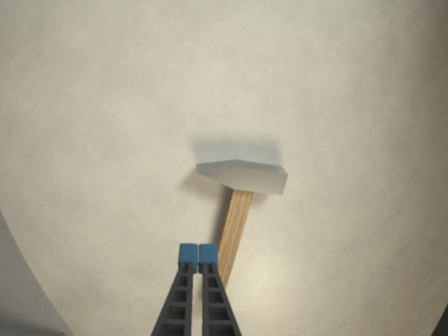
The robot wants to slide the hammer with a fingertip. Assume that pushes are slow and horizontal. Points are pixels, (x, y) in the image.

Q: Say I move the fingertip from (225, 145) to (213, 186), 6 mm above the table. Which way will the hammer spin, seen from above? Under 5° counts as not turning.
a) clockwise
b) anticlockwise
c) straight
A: b
